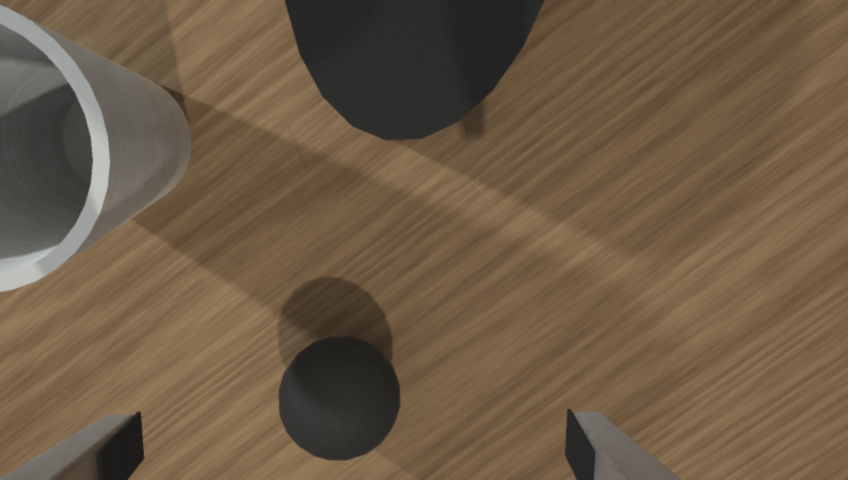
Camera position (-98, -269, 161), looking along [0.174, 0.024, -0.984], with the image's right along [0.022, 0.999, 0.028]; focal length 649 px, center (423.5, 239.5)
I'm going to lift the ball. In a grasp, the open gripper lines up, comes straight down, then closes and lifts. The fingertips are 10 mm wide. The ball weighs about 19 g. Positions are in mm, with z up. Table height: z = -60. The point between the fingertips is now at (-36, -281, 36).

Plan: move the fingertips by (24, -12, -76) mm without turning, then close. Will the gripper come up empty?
No
